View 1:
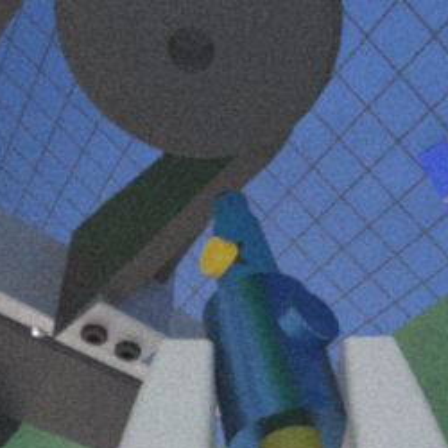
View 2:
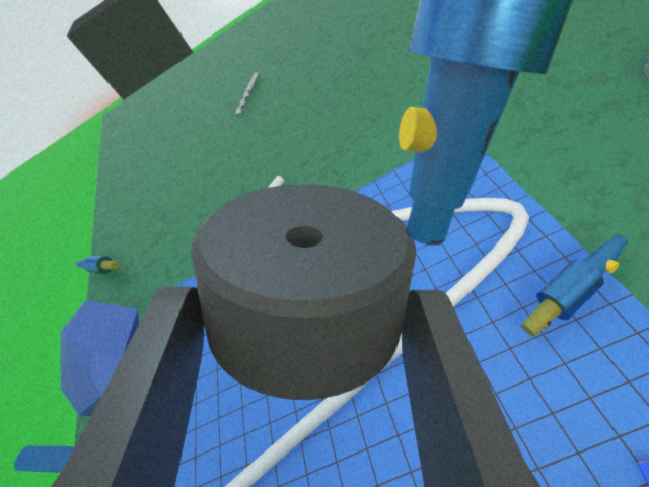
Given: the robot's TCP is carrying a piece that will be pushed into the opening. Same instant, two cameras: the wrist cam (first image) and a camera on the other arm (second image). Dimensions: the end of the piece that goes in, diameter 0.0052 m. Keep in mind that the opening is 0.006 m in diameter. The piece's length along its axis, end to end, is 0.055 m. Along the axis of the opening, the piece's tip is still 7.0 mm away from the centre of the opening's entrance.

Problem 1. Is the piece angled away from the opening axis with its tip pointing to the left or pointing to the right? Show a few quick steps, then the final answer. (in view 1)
Tip at [229, 204]
30 mm back along its center line: [270, 368]
If it were straight, that would be at [229, 373]
The difference has a component of 41.5 px to the right
At about 8.26 px/mm, that's 41.5 / 8.26 = 5.0 mm
Its back end leans asin(5.0 / 30) = 10° that way, so its tip points to the left
So: left
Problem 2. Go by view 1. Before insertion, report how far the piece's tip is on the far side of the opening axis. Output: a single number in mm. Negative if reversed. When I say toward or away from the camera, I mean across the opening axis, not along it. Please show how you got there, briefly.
View 1: tip at [229, 204], opening at [191, 51]
View 2: tip at [425, 235], opening at [304, 236]
Let g be the gap along the axis, d the offset away from view 1's camera, and s the offset to the right in view 1
s ≈ 5.7 mm
In view 1 it looks 18.5 mm out along the axis: 0.5 g + 0.87 d - 0.05 s = 18.5
In view 2 it looks 0.1 mm out along the axis: 0.83 g - 0.44 d + 0.35 s = 0.1
Solving: g = 7.0 mm, d = 17.6 mm
So: 17.6
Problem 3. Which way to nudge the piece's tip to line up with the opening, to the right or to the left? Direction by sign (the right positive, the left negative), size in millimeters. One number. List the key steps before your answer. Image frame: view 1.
Tip at [229, 204], opening at [191, 51]
Gap along the axis ≈ 7.0 mm
Pushed straight in, it lands at [230, 172]
Its miss has a component of 41.6 px to the right
Scale that way ≈ 7.29 px/mm
Offset = 41.6 / 7.29 = 5.7 mm
So: -5.7
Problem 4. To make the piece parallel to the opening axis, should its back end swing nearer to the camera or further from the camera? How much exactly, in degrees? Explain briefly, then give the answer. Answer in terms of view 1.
If it were straight, the piece would be seen about 40° from end-on
It's seen about 40° from end-on
Its back end leans 40 - 40 = 0°
So: 0°
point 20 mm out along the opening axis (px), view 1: [185, 153]
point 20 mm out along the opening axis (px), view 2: [305, 108]
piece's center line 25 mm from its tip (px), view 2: [487, 19]
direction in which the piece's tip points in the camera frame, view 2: [-0.14, 0.88, 0.46]
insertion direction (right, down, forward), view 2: [-0.03, 0.82, 0.57]
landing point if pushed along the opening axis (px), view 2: [416, 277]
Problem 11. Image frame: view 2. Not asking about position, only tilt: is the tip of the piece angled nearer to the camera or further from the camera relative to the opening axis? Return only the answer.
nearer
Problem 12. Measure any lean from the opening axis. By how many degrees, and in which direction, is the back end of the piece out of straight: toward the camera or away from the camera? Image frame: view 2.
8°, away from the camera
